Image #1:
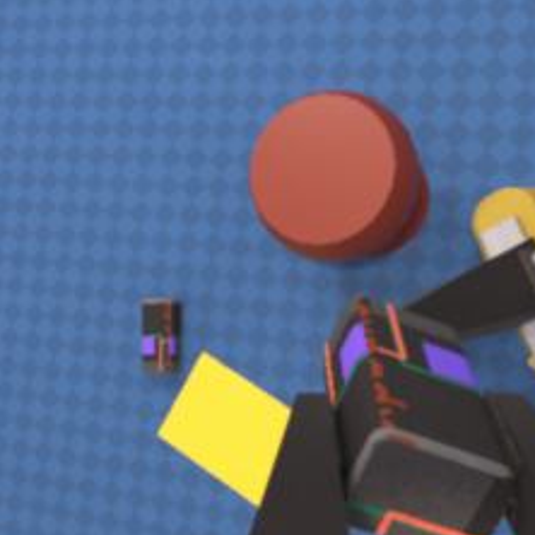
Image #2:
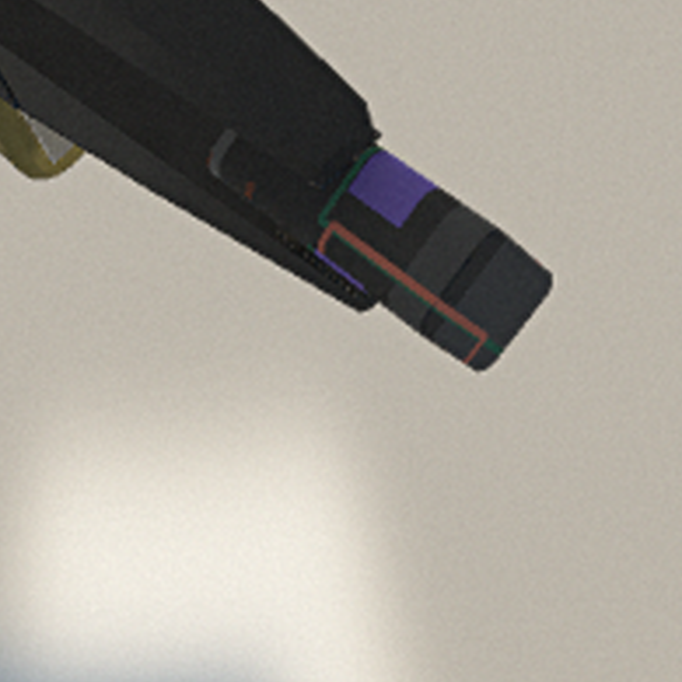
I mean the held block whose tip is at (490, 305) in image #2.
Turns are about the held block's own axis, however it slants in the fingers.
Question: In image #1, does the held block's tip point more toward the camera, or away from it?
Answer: away
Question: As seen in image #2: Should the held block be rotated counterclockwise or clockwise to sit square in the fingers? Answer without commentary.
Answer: clockwise
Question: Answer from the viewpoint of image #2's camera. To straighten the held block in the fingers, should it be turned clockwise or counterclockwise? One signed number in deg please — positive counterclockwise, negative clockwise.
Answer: -21
